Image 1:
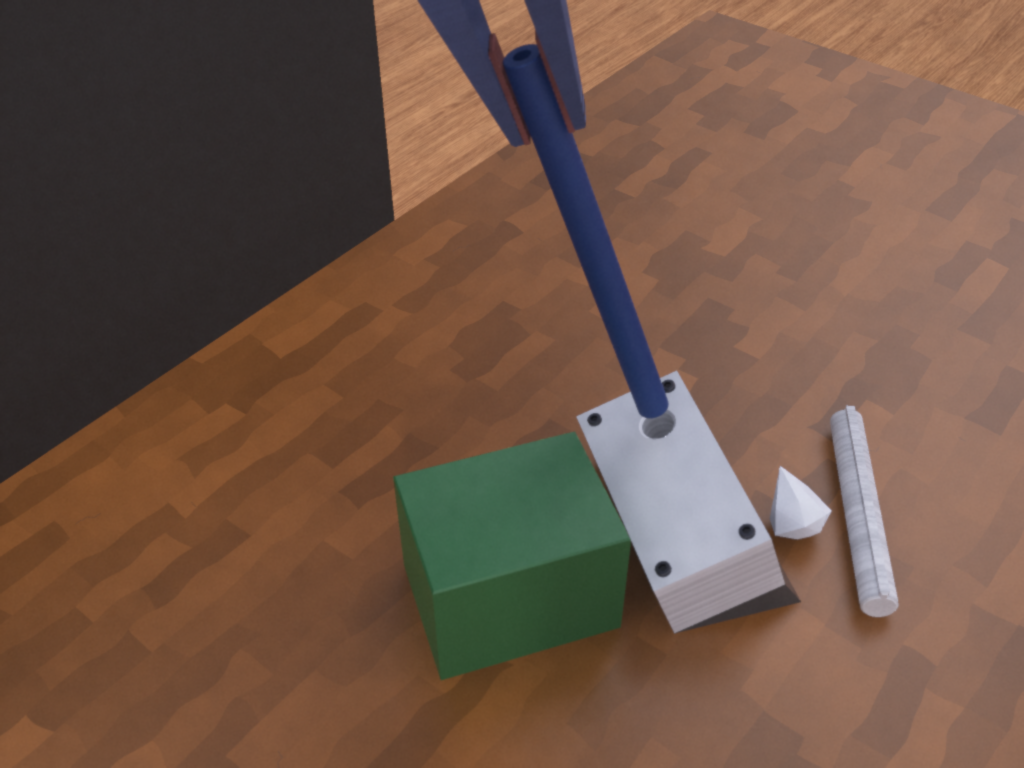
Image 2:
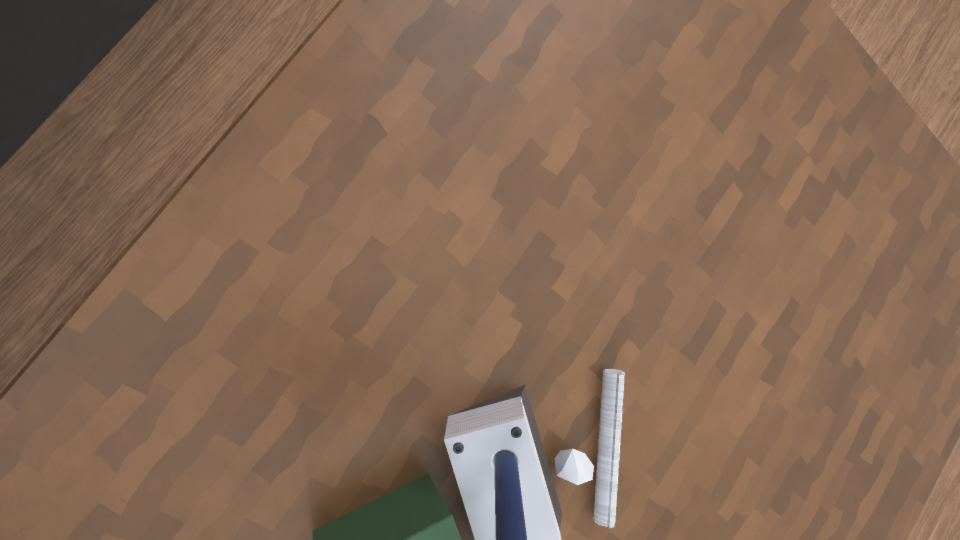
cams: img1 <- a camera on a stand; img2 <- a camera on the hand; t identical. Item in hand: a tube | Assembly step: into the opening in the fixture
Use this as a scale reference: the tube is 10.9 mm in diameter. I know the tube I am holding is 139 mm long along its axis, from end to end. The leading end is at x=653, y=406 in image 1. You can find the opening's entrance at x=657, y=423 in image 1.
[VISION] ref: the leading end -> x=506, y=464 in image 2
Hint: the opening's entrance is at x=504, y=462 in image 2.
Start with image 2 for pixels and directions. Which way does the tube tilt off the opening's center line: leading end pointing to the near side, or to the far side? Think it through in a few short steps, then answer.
If it were straight, the tube would be seen about 27° from end-on
It's seen about 23° from end-on
Its tail end leans 27 - 23 = 4° to the near side, so its leading end points to the far side
Final answer: Far side
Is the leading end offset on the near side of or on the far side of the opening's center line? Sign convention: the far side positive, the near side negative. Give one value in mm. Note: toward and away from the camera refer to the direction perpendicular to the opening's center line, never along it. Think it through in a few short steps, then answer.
Image 2: leading end at x=506, y=464, opening at x=504, y=462
Image 1: leading end at x=653, y=406, opening at x=657, y=423
Let g be the gap along the axis, d the offset away from image 2's camera, and s the offset to the right in image 2
s ≈ 0.6 mm
In image 2 it looks 1.1 mm out along the axis: 0.45 g + 0.89 d = 1.1
In image 1 it looks 6.1 mm out along the axis: 0.63 g - 0.77 d - 0.1 s = 6.1
Solving: g = 7.0 mm, d = -2.3 mm
Final answer: -2.3
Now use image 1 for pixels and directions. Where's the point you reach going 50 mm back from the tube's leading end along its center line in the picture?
x=614, y=302
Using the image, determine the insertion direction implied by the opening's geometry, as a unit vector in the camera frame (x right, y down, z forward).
[0.33, 0.61, 0.72]
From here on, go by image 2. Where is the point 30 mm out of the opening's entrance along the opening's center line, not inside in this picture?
x=506, y=495
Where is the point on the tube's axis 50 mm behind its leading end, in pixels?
x=509, y=519
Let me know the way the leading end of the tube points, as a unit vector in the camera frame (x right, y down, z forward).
[0.02, -0.06, 1.00]
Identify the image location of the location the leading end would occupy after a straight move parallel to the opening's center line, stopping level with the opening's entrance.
x=505, y=457
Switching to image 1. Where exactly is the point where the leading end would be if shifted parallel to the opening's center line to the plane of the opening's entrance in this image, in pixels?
x=657, y=418
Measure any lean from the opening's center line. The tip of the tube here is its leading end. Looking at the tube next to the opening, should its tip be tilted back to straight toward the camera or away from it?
Its tip should be tilted back away from the camera.
